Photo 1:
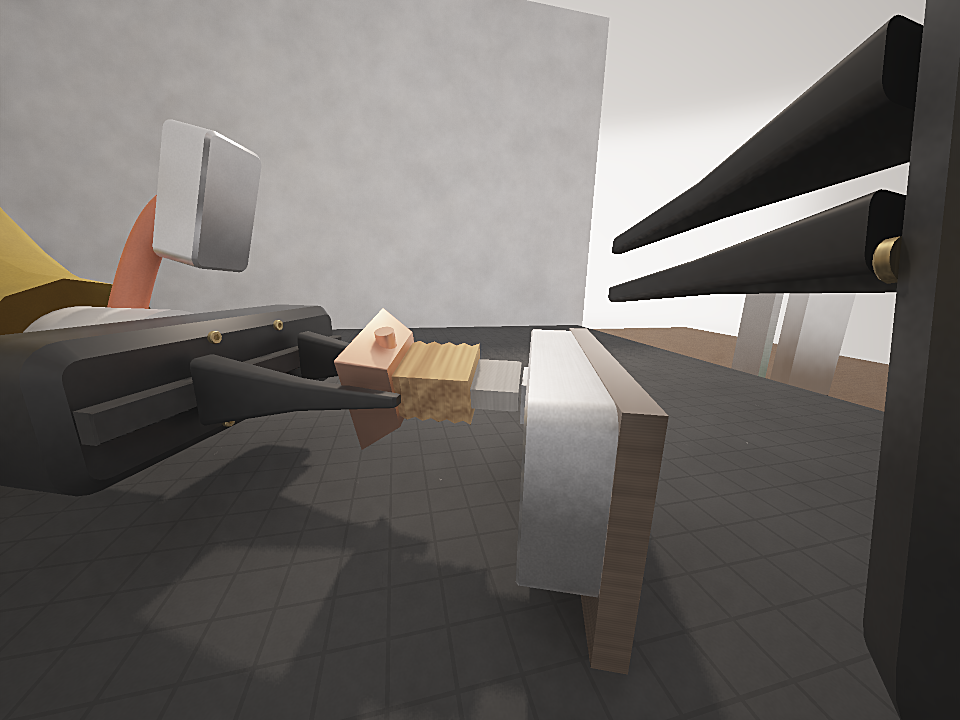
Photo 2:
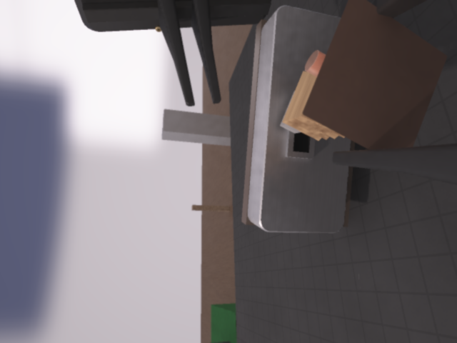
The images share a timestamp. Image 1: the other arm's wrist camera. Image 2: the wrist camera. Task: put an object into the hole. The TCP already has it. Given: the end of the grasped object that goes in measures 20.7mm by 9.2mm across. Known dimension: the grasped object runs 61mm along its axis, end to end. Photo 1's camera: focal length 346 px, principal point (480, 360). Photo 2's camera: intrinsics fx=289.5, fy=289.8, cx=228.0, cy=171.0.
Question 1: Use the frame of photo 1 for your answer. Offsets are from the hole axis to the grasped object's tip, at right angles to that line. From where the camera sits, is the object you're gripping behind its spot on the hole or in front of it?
In front
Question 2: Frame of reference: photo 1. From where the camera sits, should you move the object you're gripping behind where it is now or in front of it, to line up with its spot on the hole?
Behind
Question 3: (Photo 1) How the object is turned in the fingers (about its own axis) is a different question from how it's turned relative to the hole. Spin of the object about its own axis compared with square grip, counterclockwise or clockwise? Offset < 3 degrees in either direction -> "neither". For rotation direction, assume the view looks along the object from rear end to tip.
Clockwise
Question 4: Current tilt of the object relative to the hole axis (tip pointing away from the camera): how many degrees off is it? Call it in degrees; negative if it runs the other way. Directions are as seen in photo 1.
0
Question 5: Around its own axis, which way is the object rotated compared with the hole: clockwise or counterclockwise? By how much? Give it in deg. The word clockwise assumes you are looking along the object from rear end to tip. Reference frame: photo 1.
Clockwise, 19 degrees
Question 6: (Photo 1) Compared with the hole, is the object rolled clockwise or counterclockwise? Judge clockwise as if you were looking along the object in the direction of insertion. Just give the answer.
Clockwise
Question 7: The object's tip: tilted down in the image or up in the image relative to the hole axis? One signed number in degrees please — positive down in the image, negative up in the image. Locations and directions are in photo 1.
0
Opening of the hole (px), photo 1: (522, 393)
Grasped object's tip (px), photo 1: (519, 385)
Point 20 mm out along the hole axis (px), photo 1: (475, 390)
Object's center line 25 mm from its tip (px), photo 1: (457, 381)
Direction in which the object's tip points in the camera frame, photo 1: [0.99, 0.05, -0.15]
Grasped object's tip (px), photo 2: (293, 112)
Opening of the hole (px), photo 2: (302, 132)
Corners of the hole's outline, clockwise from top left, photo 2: (296, 112), (312, 114), (309, 152), (292, 151)
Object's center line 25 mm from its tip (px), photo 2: (319, 103)
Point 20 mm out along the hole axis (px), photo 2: (323, 128)
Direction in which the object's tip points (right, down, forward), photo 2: [-0.25, -0.04, 0.97]
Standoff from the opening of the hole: 0.8 mm
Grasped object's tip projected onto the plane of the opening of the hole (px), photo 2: (293, 112)
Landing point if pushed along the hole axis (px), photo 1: (521, 385)
